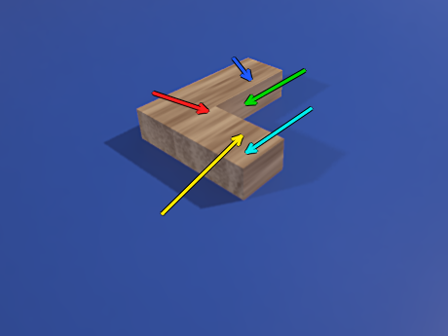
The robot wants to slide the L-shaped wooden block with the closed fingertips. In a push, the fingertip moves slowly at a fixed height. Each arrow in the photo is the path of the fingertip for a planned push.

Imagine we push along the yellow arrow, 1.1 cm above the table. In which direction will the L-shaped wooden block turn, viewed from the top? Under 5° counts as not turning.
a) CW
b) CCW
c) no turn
b
